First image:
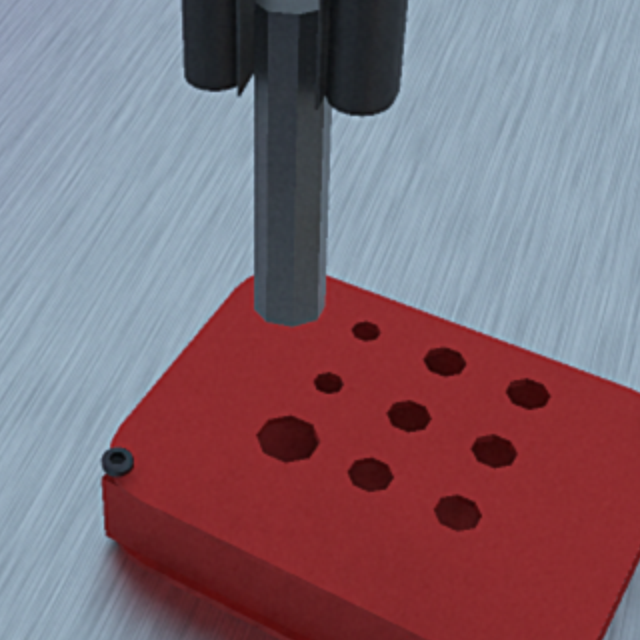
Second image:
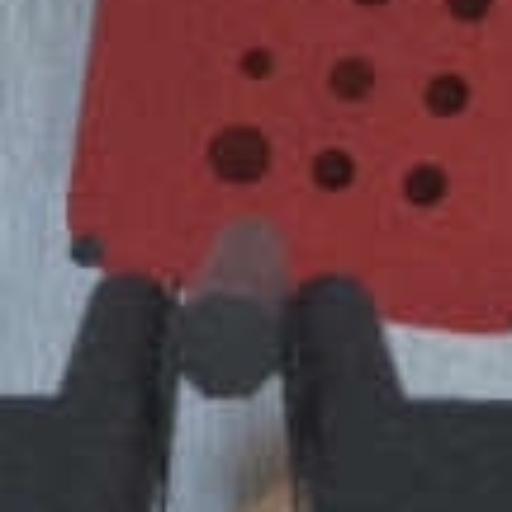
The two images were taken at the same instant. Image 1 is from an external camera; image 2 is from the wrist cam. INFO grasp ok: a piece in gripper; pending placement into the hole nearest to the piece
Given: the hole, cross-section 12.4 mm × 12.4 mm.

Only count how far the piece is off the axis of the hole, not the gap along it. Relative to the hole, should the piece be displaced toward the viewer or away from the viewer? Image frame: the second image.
Toward the viewer
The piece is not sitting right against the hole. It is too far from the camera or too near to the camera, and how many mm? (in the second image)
Too far from the camera, by 6 mm.
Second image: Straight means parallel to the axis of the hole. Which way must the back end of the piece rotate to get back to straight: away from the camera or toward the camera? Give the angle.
Away from the camera, 10°
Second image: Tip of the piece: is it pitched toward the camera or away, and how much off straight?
Away, 10°
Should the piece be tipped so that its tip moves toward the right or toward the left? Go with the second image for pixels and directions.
Its tip should move toward the left.
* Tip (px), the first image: [289, 307]
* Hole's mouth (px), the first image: [288, 438]
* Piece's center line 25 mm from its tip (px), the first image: [291, 188]
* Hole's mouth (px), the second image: [239, 155]
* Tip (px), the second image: [248, 253]
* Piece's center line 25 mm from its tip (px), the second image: [240, 285]
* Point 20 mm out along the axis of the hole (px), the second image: [243, 182]
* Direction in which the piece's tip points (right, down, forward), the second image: [0.09, -0.12, 0.99]
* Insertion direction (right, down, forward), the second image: [0.01, -0.28, 0.96]
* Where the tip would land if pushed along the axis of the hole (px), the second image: [238, 182]
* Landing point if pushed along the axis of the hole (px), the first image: [278, 457]
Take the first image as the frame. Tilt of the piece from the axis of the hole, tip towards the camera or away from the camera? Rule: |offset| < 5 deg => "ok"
Towards
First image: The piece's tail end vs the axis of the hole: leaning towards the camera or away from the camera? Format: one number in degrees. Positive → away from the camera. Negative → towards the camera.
10
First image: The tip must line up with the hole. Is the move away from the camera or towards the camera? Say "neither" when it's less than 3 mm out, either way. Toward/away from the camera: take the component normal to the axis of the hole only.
Away
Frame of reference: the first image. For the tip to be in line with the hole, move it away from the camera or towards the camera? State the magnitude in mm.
5 mm away
